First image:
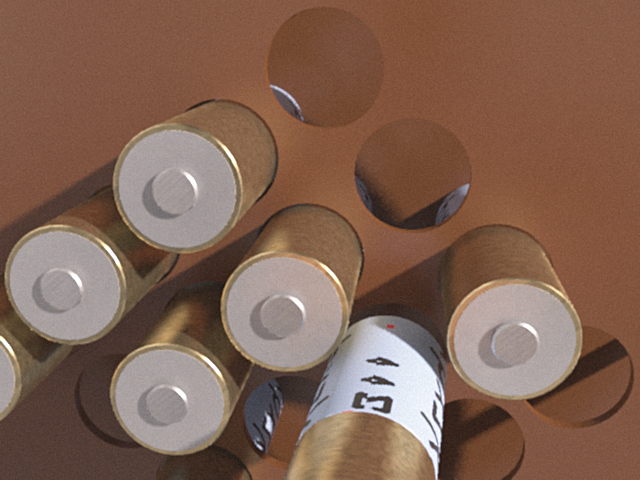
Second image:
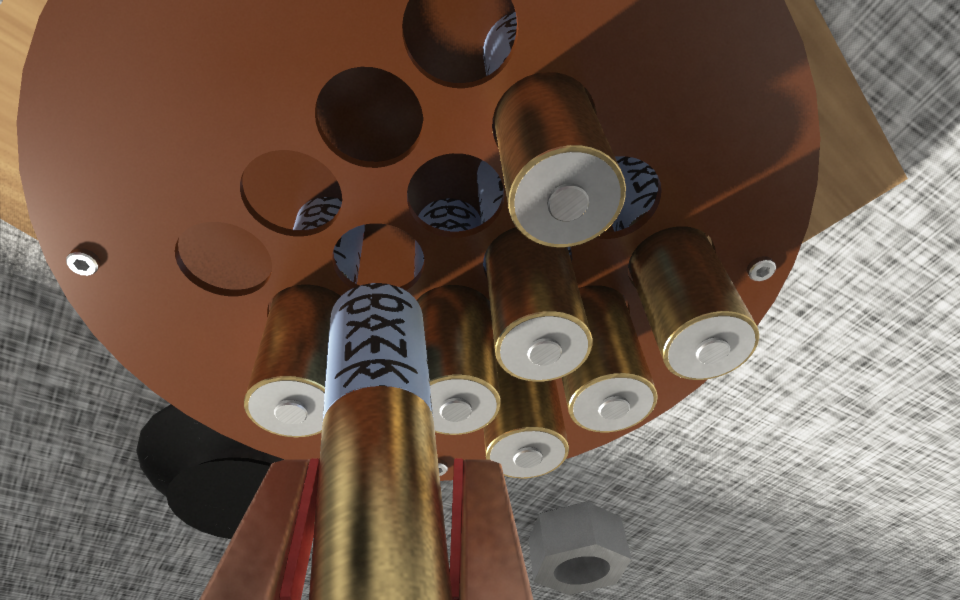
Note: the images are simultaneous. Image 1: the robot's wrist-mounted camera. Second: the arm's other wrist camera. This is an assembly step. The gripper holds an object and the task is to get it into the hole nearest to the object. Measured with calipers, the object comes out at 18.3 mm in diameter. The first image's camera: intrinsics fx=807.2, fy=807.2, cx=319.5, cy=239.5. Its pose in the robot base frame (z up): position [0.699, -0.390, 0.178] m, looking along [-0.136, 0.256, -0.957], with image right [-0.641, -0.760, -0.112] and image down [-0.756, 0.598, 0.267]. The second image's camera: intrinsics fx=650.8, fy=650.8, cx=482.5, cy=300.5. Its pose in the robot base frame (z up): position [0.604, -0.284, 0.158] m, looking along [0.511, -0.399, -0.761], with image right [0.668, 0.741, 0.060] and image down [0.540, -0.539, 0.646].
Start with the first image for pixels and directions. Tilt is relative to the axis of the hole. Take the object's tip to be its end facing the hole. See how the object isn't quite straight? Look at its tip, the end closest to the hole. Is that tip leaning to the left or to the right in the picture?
Right
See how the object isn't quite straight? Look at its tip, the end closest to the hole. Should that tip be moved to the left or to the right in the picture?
Left
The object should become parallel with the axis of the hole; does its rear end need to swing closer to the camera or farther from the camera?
Closer
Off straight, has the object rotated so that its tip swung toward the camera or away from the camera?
Toward the camera
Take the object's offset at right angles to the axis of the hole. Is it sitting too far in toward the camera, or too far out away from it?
Too far in toward the camera
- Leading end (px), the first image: x=388, y=367
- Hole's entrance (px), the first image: x=390, y=354
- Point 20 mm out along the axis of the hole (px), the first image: x=387, y=407
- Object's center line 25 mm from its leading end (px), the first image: x=367, y=457
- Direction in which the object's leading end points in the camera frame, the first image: [0.19, -0.32, 0.93]
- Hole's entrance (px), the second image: x=378, y=261
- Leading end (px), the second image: x=377, y=319
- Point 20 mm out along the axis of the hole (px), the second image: x=372, y=324
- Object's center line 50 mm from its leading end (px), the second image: x=380, y=537
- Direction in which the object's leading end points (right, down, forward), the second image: [-0.14, -0.59, 0.79]
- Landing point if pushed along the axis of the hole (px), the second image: x=381, y=276
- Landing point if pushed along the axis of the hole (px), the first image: x=391, y=334
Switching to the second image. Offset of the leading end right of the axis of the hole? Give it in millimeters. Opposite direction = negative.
0.8
